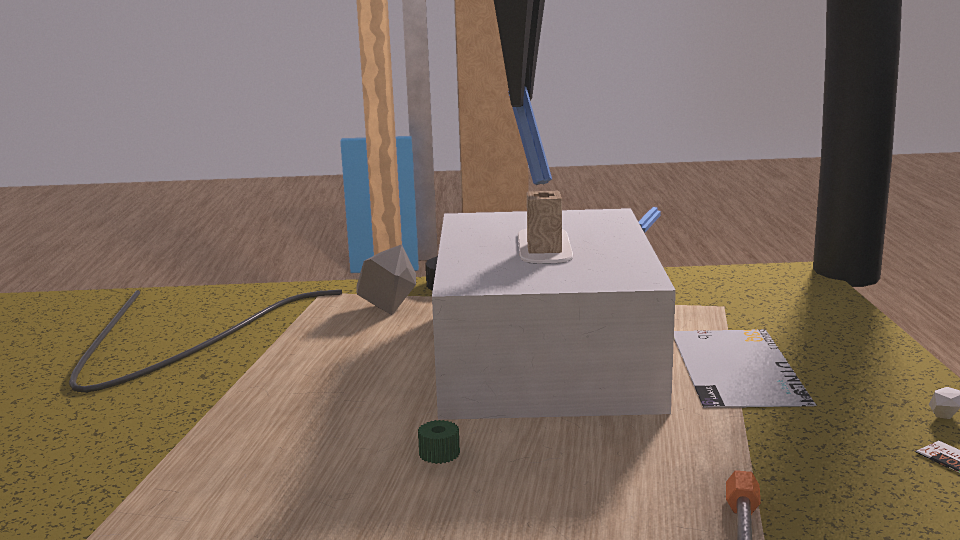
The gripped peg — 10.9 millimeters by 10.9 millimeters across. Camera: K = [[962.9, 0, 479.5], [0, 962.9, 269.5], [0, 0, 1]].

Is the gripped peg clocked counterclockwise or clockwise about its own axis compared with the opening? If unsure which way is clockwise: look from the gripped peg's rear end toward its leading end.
Clockwise
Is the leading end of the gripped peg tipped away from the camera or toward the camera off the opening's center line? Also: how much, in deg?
Toward, 29°
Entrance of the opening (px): (543, 195)
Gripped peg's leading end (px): (543, 182)
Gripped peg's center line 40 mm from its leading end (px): (526, 121)
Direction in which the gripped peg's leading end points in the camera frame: [0.25, 0.95, -0.19]
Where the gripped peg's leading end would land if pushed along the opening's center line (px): (543, 193)
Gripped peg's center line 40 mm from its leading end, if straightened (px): (542, 116)
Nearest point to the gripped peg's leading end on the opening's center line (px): (543, 183)
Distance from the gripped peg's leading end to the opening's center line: 3.0 mm
